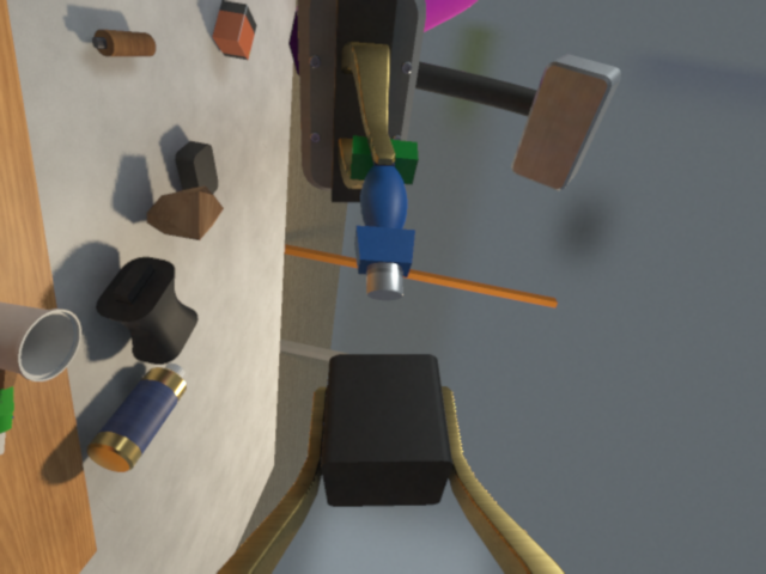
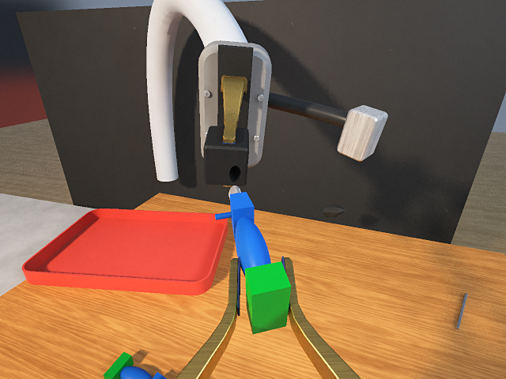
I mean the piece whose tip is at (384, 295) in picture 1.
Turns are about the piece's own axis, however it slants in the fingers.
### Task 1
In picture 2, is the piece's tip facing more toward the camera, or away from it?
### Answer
Away
